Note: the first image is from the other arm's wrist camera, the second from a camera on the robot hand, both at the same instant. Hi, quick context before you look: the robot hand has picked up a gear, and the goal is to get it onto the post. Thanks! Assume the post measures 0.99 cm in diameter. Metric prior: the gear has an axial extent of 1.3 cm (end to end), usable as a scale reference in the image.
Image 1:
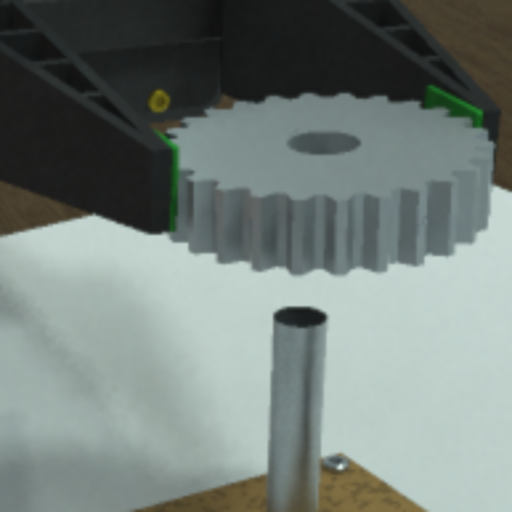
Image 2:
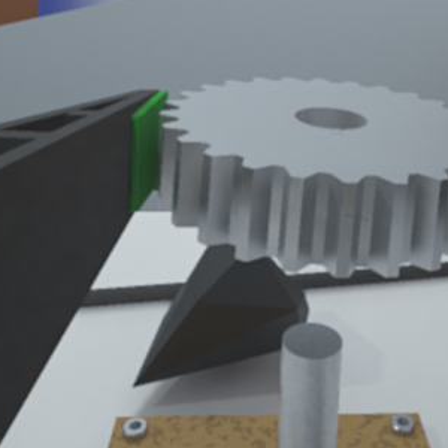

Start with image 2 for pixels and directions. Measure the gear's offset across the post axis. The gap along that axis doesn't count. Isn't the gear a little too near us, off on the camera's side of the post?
No
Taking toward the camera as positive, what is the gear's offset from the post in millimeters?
-7.4 mm
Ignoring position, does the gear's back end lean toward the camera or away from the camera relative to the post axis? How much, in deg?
0°
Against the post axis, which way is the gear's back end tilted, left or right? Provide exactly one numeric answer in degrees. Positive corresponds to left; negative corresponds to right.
-2
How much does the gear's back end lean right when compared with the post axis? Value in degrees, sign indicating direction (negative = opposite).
2
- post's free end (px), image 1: (300, 316)
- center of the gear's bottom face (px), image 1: (322, 213)
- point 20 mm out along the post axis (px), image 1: (305, 212)
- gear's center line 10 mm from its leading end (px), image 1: (323, 158)
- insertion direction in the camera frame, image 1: [0.02, 0.89, 0.45]
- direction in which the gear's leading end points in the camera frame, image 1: [0.05, 0.89, 0.46]
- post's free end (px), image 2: (312, 340)
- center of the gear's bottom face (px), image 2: (324, 190)
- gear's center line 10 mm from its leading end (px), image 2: (329, 133)
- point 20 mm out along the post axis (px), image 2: (319, 221)
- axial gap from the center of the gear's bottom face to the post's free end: 22.4 mm
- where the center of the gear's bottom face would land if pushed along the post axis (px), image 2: (317, 314)
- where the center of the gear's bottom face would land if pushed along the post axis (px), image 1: (316, 332)
